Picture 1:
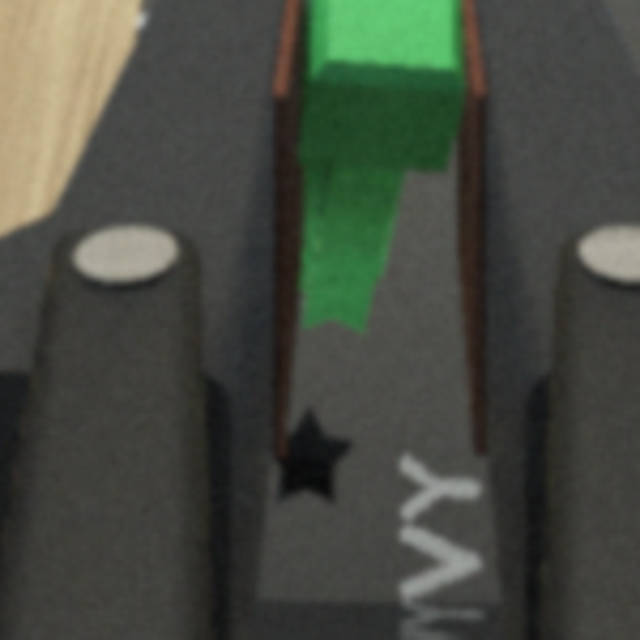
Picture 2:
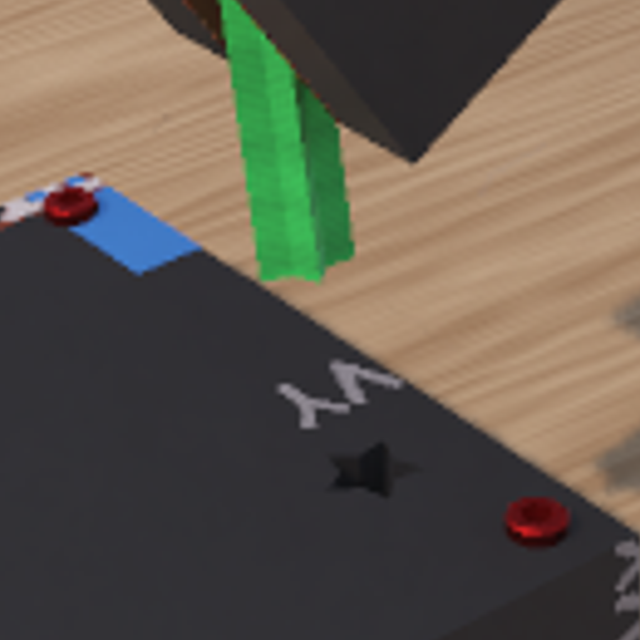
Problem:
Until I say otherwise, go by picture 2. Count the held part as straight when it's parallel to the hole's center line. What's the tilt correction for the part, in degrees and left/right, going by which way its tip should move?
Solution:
4.4° left

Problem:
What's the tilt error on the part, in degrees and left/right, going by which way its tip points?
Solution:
4.4° right

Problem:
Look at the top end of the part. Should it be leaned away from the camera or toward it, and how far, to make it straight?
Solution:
Toward the camera, 5.6 degrees

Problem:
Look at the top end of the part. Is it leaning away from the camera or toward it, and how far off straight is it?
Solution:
Away from the camera, 5.6 degrees

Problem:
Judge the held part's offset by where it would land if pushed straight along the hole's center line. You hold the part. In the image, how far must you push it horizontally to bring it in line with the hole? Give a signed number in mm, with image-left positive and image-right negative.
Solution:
-4.5 mm

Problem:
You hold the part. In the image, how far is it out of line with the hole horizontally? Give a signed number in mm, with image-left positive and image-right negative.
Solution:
+4.5 mm

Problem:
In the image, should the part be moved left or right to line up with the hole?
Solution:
Right
